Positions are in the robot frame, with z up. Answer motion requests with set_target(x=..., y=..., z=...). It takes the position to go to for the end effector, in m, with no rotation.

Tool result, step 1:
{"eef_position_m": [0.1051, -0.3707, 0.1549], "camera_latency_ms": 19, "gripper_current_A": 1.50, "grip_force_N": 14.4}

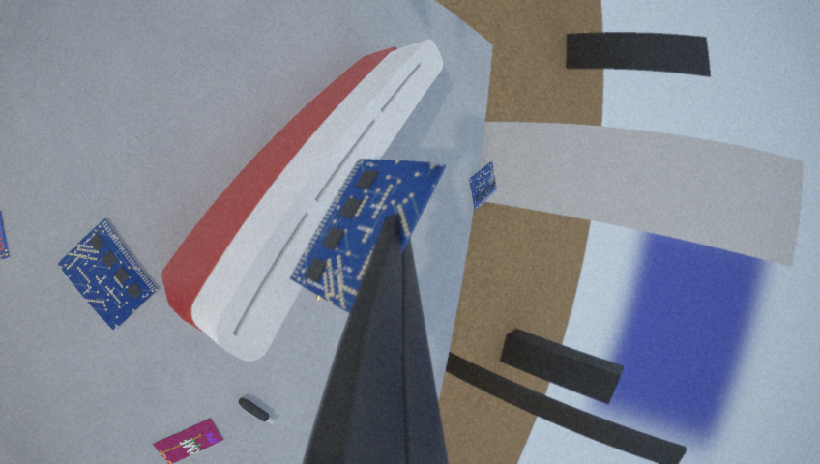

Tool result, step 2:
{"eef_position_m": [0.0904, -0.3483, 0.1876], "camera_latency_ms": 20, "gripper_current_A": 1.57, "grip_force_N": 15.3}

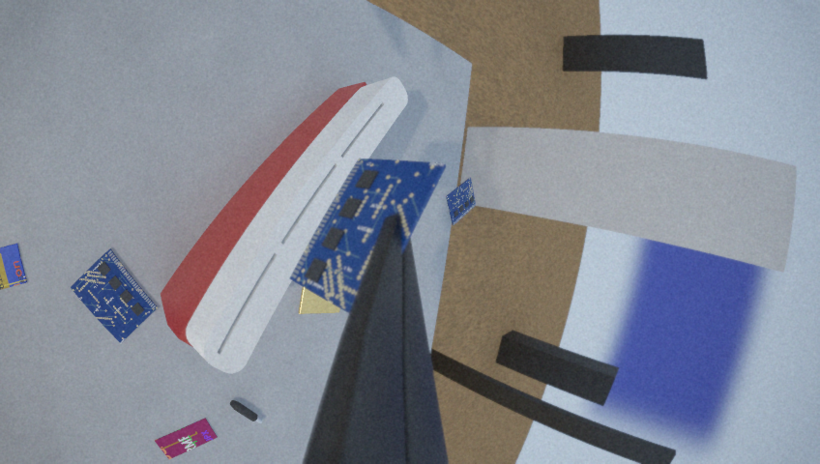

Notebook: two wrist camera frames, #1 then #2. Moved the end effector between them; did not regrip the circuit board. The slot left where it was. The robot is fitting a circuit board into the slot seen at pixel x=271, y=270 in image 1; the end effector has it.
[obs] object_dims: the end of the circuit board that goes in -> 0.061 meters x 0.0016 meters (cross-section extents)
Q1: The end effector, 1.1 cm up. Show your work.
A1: Now at [0.0904, -0.3483, 0.1876]
Move by [0.0000, 0.0000, 0.0110]
x: 0.0904 + 0.0000 = 0.0904
y: -0.3483 + 0.0000 = -0.3483
z: 0.1876 + 0.0110 = 0.1986
Answer: set_target(x=0.0904, y=-0.3483, z=0.1986)
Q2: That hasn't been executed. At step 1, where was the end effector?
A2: [0.1051, -0.3707, 0.1549]
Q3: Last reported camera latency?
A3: 20 ms
